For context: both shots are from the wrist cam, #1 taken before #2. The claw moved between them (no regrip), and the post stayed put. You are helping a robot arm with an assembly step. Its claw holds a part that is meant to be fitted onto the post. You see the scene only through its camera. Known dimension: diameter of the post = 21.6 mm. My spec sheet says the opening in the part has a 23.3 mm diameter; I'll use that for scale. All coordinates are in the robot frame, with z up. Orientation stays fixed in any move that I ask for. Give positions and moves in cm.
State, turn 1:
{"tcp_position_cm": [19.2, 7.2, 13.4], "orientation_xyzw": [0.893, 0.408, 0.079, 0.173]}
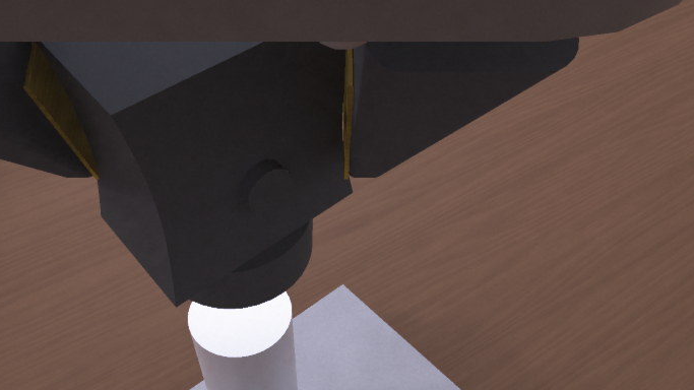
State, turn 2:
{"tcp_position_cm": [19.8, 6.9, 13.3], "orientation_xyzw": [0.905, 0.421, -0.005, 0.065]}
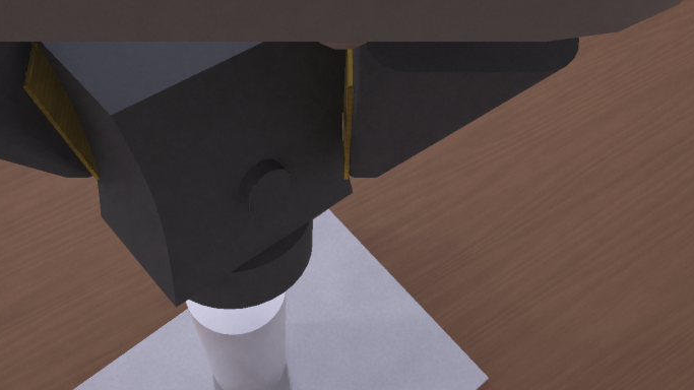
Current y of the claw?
6.9
